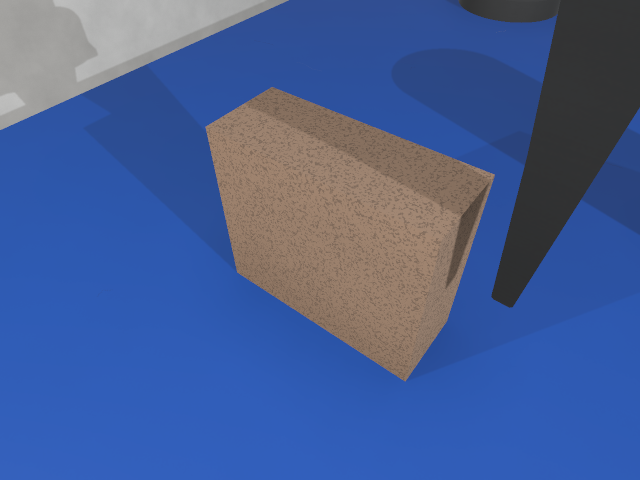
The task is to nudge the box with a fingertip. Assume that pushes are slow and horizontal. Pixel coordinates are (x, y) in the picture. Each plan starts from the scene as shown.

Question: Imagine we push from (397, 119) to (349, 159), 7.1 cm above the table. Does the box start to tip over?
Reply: Yes.

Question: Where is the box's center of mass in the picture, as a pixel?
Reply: (338, 234)

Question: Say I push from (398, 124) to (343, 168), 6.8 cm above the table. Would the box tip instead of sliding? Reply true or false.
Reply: true

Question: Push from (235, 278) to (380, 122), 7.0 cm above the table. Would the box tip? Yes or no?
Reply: Yes

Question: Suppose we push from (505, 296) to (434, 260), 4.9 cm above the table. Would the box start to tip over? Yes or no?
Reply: No

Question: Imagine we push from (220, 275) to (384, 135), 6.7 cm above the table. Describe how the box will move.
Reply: It starts to tip over.
